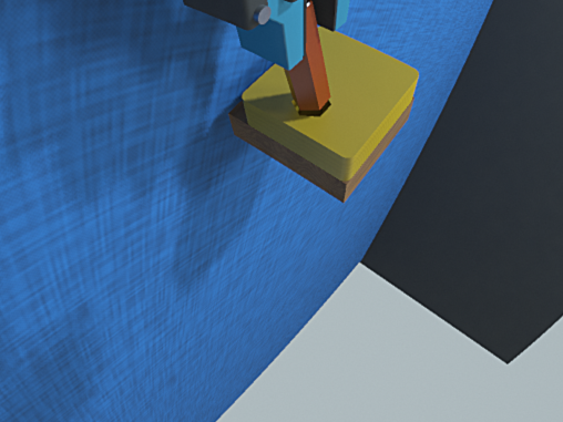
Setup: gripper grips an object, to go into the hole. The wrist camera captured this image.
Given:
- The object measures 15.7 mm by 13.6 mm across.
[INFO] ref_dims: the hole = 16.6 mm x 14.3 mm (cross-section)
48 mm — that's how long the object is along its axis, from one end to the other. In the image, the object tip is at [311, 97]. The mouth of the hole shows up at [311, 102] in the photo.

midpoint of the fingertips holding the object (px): [295, 32]
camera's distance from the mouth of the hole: 16.5 cm
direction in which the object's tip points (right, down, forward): [0.21, 0.38, 0.90]
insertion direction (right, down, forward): [0.07, 0.40, 0.91]
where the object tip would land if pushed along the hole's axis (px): [311, 103]
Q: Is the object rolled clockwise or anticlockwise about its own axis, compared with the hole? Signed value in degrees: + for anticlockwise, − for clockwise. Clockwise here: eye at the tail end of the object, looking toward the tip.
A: 0
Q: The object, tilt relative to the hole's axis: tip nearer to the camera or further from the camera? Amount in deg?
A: 1 degree further
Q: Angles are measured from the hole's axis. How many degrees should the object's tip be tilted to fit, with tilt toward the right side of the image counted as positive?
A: -8°
